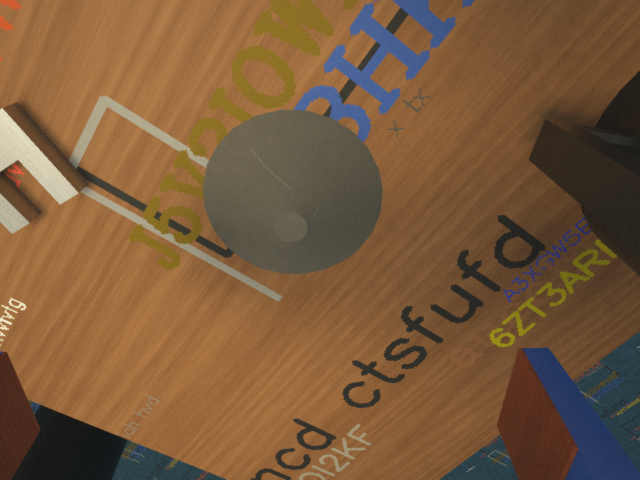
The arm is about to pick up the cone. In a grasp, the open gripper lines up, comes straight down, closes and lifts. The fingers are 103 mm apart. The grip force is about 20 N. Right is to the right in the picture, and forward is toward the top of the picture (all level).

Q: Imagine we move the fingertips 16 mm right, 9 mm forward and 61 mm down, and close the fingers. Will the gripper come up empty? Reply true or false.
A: true

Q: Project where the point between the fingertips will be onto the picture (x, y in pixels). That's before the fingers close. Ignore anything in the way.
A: [331, 221]

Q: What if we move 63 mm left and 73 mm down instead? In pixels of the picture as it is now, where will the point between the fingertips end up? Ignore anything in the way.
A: [105, 230]

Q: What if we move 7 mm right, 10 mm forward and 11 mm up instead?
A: [298, 396]

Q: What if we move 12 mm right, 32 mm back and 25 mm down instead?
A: [321, 401]

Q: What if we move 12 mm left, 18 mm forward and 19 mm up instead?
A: [179, 403]
